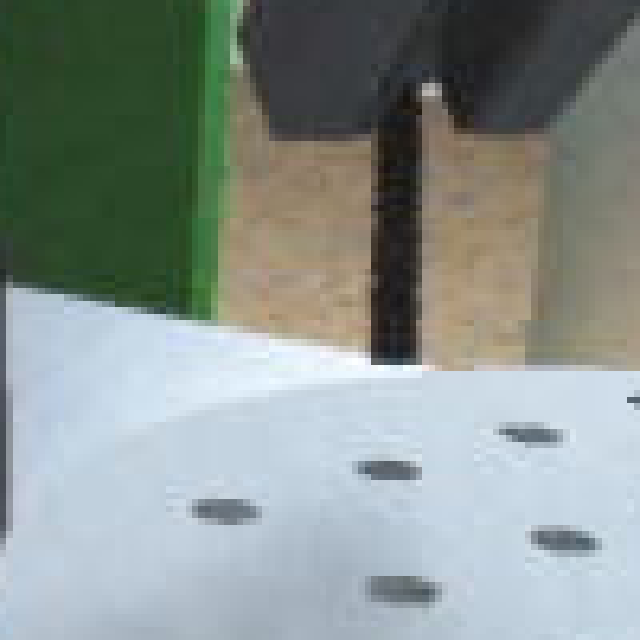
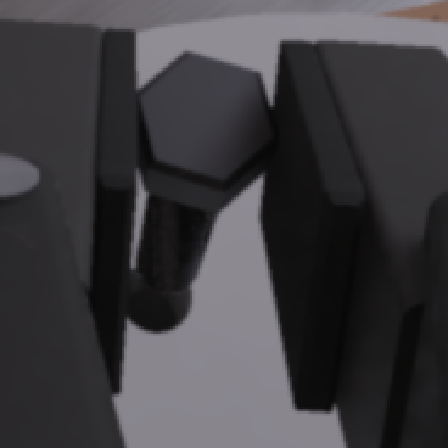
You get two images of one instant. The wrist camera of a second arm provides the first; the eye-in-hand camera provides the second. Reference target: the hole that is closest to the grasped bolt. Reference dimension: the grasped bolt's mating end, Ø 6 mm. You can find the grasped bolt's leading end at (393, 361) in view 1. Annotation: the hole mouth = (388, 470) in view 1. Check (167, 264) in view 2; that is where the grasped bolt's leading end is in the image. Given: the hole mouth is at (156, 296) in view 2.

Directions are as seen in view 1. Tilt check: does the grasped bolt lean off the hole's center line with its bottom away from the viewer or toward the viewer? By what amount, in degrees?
6° toward

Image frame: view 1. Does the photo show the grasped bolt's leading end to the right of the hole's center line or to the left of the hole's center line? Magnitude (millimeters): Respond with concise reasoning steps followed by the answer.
Bottom at (393, 361), hole at (388, 470)
Gap along the axis ≈ 11.7 mm
Pushed straight in, it lands at (384, 466)
Its miss has a component of 4.2 px to the left
Scale that way ≈ 9.29 px/mm
Offset = 4.2 / 9.29 = 0.5 mm
Final answer: 0.5 mm left

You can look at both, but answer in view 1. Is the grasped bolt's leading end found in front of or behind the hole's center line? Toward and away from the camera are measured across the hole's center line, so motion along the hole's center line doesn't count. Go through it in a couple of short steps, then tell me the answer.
Bottom at (393, 361), hole at (388, 470)
Gap along the axis ≈ 11.7 mm
Pushed straight in, it lands at (384, 466)
Its miss has a component of 3.6 px away from the viewer
Scale that way ≈ 3.0 px/mm
Offset = 3.6 / 3.0 = 1.2 mm
Final answer: behind

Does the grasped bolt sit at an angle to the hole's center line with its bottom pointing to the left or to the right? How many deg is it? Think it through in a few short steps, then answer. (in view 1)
Bottom at (393, 361)
20 mm back along its center line: (398, 174)
If it were straight, that would be at (409, 178)
The difference has a component of 11.7 px to the left
At about 9.55 px/mm, that's 11.7 / 9.55 = 1.2 mm
Its top leans asin(1.2 / 20) = 3° that way, so its bottom points to the right
Final answer: 3° right
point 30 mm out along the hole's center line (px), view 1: (412, 197)
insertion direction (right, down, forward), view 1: [-0.07, 0.96, 0.26]
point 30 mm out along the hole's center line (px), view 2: (179, 241)
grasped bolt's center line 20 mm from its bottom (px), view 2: (186, 190)
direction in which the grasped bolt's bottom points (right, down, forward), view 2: [0.03, 0.43, 0.90]
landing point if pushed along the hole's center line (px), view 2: (159, 283)

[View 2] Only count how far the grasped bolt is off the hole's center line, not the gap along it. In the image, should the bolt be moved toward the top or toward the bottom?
Bottom

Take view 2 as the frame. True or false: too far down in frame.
False
